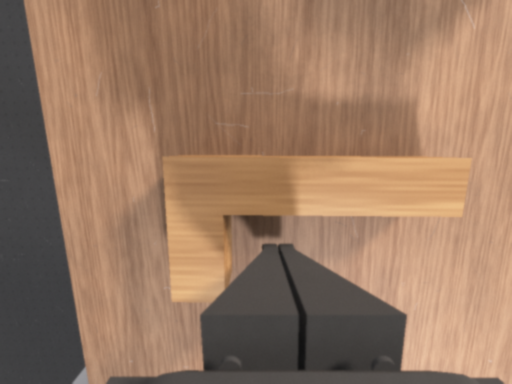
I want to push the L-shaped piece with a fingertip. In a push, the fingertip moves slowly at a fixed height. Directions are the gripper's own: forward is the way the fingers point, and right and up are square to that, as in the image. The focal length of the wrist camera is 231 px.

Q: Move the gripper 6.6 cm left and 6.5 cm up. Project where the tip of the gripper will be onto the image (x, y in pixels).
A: (153, 142)

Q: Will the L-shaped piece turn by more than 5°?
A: Yes

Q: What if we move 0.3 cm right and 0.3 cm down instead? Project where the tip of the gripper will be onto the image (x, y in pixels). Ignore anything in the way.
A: (283, 259)

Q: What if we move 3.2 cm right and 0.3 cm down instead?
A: (332, 260)
